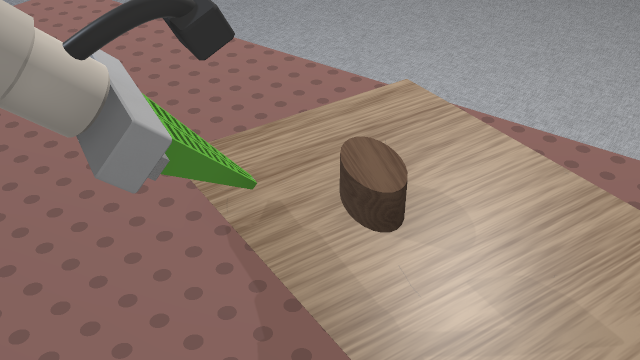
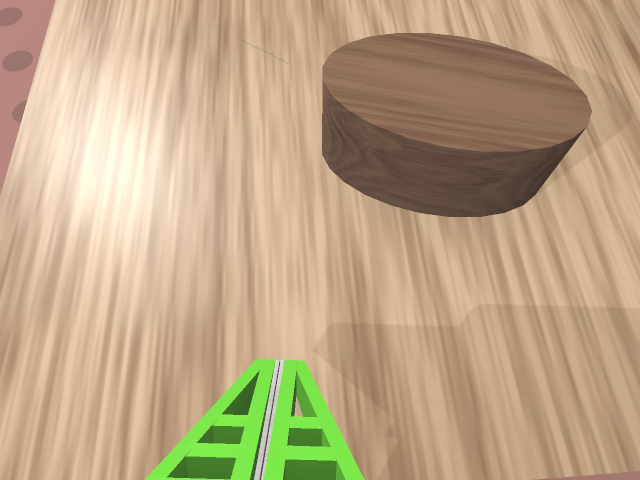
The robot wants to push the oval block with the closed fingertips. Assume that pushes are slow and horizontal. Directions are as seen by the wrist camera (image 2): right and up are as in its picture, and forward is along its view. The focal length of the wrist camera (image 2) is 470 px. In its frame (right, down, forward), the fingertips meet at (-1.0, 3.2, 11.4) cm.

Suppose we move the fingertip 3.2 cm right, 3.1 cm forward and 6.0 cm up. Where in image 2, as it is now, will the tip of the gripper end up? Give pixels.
(393, 149)

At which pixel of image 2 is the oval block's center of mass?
(439, 128)

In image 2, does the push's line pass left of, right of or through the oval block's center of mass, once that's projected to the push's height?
Left of it

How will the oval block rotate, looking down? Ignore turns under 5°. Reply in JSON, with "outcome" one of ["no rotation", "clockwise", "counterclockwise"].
{"outcome": "clockwise"}
